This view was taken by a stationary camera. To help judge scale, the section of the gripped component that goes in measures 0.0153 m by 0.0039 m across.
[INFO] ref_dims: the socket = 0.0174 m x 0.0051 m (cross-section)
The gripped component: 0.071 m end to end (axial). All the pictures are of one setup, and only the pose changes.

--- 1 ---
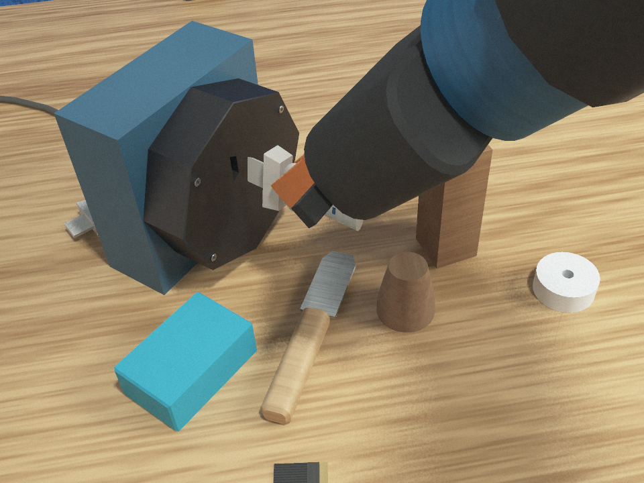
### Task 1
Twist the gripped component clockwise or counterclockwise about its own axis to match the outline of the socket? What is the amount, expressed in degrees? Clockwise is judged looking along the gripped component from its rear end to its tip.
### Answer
10° counterclockwise
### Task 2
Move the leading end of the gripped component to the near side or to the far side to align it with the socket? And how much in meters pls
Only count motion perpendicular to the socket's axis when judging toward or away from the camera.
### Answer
0.0029 m to the far side
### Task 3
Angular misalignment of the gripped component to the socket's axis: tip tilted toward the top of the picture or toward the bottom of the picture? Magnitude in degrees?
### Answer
2° up
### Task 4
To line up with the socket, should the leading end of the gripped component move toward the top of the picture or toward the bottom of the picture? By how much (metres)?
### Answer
0.0028 m down
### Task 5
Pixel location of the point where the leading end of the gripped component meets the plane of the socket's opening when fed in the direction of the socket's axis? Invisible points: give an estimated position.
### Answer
(233, 161)
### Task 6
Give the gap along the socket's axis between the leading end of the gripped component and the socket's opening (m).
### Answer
0.0108

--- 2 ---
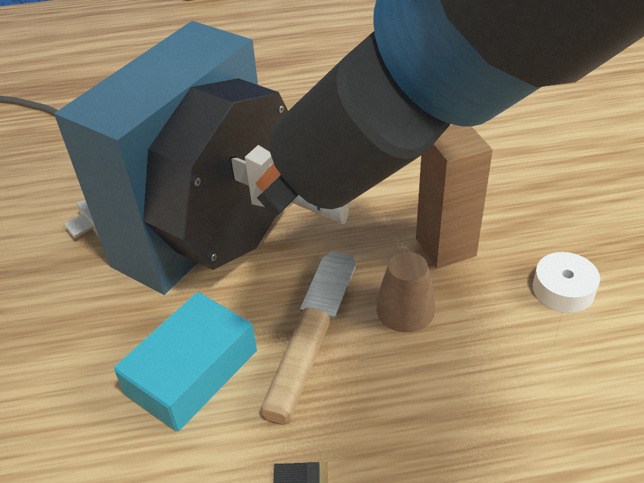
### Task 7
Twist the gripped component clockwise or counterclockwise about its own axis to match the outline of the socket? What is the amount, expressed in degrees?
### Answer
0°
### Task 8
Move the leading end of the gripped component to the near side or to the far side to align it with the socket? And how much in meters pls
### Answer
0.0000 m
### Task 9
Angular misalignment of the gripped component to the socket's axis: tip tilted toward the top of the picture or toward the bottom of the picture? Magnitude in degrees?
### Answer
0°
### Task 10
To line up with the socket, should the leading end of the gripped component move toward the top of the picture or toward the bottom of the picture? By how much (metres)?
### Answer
0.0000 m
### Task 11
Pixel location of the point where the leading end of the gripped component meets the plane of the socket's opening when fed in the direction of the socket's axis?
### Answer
(234, 166)
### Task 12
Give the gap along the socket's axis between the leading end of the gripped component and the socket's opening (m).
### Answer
0.0001

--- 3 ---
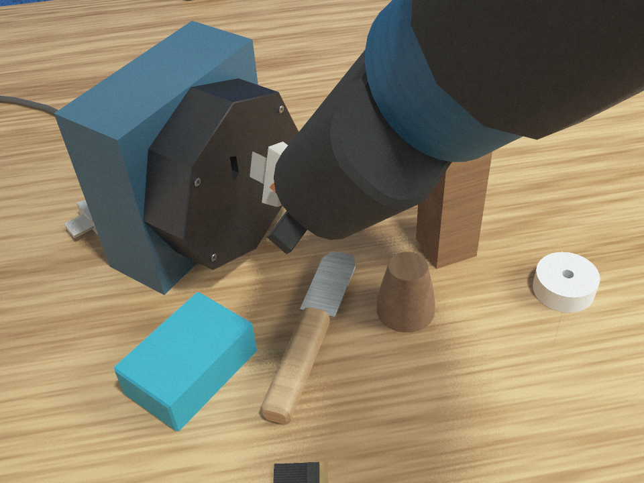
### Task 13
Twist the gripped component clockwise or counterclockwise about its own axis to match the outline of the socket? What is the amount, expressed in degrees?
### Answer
18° counterclockwise
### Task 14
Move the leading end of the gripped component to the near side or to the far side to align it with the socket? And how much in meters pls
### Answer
0.0019 m to the near side
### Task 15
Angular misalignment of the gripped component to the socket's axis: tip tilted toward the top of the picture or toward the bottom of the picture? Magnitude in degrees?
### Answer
4° up
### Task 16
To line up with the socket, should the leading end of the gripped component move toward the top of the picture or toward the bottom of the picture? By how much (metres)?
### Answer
0.0057 m down
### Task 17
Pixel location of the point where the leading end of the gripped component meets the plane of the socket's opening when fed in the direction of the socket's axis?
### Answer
(240, 158)
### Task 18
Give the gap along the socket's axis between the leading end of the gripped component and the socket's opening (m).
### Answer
0.0090

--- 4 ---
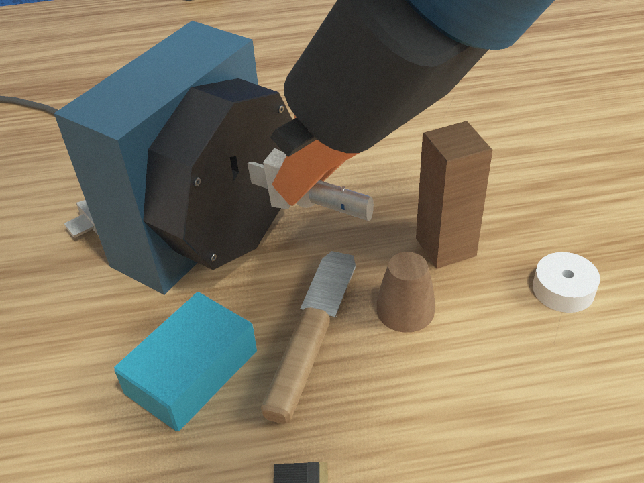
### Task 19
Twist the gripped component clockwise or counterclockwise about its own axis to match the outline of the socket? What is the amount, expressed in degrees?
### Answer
5° clockwise
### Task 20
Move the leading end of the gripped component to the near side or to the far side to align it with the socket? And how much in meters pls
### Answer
0.0016 m to the far side
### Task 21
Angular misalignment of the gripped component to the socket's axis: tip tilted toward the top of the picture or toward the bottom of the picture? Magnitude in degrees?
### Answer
4° down
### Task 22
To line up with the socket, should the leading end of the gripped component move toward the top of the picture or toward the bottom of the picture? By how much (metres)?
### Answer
0.0013 m down
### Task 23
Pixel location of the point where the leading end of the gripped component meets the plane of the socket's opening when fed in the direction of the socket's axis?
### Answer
(234, 164)
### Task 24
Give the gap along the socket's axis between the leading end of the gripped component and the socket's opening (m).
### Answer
0.0116

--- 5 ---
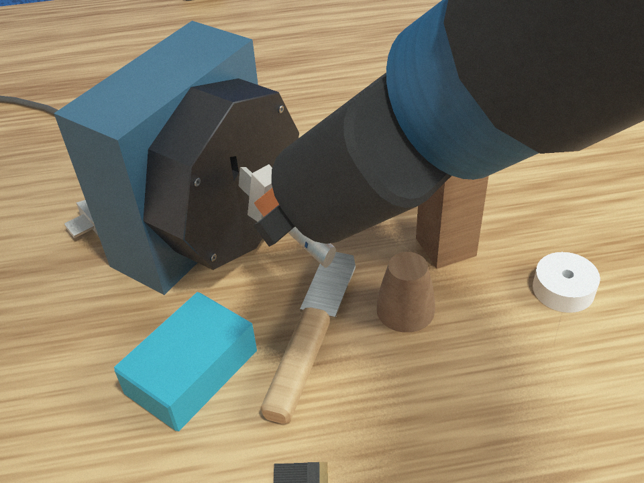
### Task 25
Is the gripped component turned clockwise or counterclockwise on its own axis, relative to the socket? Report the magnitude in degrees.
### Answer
2° clockwise
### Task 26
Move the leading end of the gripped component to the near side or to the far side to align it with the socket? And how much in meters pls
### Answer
0.0020 m to the near side
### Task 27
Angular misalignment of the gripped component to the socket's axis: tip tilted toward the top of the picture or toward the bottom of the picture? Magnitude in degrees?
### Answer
18° up
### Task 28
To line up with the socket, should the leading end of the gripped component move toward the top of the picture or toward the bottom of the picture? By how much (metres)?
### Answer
0.0025 m up
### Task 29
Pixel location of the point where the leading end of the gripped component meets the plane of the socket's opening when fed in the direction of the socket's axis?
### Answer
(234, 172)
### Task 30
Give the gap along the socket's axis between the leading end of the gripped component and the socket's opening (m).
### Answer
0.0049

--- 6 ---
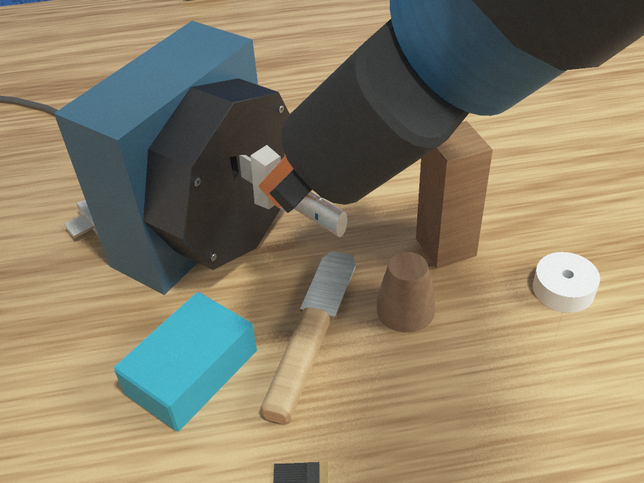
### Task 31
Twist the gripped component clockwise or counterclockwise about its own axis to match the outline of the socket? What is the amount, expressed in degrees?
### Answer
2° counterclockwise
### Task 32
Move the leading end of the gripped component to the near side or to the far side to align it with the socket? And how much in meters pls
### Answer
0.0038 m to the far side
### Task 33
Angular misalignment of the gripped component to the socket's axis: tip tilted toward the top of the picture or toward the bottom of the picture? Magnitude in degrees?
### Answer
8° up
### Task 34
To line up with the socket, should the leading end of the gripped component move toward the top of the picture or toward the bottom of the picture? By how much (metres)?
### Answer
0.0031 m down
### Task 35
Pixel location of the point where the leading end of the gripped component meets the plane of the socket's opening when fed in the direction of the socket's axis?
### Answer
(233, 160)
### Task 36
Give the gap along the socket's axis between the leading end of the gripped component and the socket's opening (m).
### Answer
0.0065

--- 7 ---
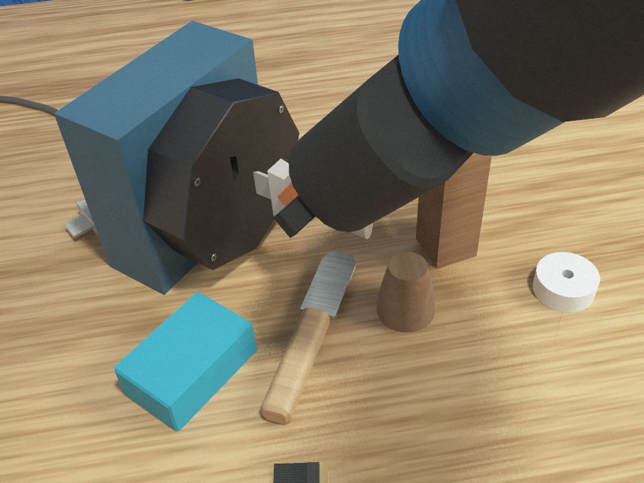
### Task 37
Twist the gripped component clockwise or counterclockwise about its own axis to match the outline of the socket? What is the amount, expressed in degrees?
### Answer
0°
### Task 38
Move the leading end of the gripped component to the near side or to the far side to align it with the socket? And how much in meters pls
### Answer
0.0019 m to the near side
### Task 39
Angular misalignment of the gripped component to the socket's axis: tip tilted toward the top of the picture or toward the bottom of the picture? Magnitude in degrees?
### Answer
0°
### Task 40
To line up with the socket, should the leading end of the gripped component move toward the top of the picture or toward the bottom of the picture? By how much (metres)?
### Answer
0.0023 m up
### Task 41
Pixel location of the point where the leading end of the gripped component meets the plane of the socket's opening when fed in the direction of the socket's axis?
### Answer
(234, 171)
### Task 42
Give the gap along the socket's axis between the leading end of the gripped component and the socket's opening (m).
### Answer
0.0151

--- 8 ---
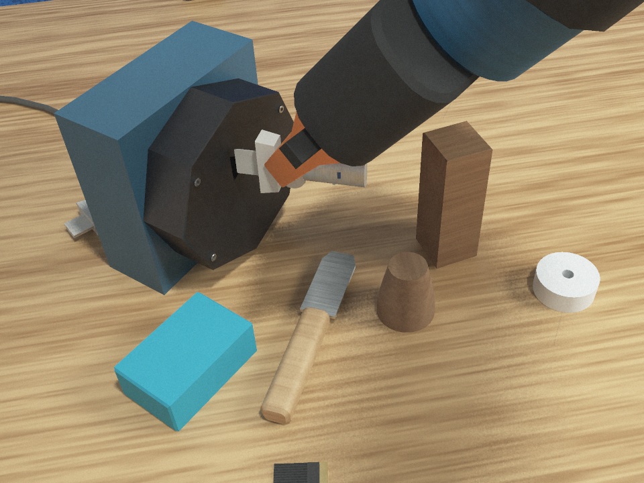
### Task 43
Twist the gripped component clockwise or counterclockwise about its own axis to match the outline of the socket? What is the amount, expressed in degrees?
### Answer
5° counterclockwise
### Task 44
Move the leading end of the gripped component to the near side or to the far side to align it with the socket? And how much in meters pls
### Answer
0.0054 m to the far side
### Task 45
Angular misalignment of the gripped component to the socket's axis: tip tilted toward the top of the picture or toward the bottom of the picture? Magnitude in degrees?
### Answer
14° down
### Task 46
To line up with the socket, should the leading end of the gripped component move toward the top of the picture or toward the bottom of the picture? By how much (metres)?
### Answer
0.0043 m down
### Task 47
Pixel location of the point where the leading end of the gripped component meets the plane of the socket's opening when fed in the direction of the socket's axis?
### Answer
(232, 157)
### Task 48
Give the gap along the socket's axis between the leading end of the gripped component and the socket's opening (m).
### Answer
0.0029
